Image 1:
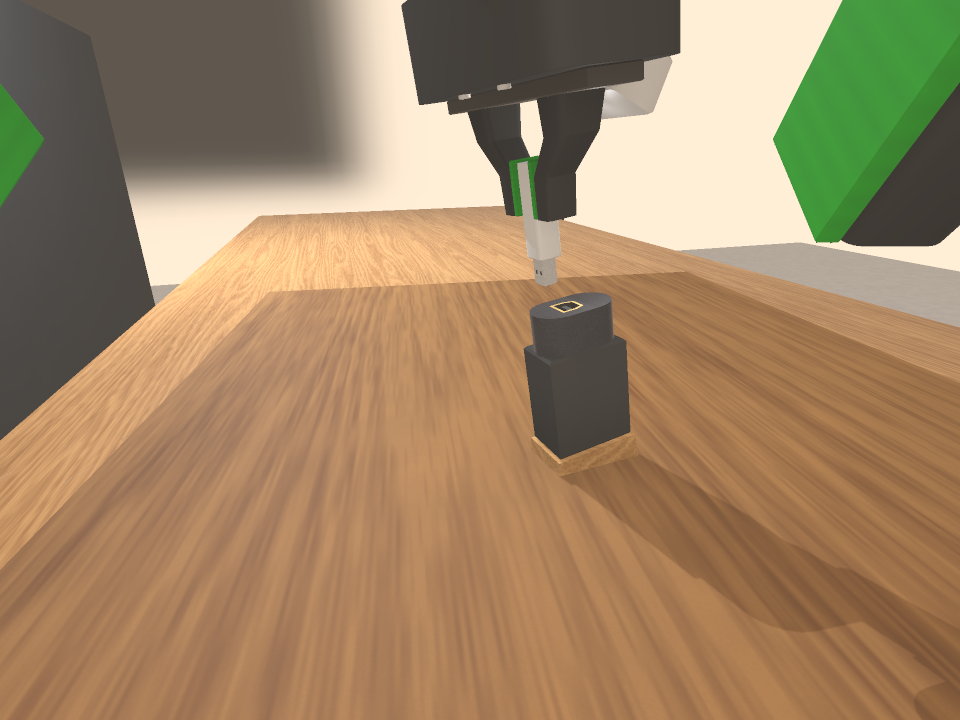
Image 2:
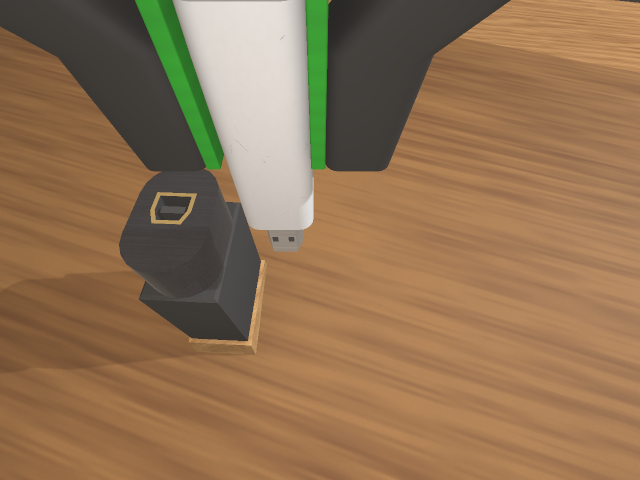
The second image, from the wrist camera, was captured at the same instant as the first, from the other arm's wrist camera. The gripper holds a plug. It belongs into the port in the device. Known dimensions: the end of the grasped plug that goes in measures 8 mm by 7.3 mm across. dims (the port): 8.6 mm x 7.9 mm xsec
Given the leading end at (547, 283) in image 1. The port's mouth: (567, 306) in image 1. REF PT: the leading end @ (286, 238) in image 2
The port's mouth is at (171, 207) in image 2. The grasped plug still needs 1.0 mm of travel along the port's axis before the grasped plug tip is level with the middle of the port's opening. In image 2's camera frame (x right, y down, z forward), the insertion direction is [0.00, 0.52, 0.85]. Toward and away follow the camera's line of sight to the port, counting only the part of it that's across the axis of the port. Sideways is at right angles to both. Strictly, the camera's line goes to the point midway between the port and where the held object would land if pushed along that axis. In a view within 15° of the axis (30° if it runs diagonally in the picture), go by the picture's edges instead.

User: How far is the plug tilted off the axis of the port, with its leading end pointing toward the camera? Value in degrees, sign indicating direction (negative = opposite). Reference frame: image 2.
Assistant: 0

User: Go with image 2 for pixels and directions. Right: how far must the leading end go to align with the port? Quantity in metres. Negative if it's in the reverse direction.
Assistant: -0.0226

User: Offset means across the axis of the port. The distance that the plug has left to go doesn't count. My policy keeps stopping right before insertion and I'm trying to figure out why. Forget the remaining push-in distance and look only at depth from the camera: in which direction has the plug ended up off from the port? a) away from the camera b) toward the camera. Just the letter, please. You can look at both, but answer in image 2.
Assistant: b

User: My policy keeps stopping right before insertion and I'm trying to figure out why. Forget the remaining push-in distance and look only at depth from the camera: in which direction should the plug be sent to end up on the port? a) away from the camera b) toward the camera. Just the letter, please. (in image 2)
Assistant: a

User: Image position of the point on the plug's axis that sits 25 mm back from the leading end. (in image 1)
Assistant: (541, 226)

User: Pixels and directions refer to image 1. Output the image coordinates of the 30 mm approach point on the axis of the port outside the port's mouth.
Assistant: (560, 229)

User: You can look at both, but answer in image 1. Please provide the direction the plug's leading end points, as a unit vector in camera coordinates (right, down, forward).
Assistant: [0.14, 0.90, 0.41]

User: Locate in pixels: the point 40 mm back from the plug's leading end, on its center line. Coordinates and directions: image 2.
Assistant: (259, 82)

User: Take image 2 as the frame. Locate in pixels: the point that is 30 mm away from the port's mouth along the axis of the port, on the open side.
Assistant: (105, 107)

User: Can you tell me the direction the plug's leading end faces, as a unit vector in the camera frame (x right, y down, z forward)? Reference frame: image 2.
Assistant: [0.00, 0.52, 0.85]

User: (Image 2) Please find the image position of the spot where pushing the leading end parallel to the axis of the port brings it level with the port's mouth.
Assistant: (287, 240)

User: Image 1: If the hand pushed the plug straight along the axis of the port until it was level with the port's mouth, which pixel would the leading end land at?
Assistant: (547, 285)
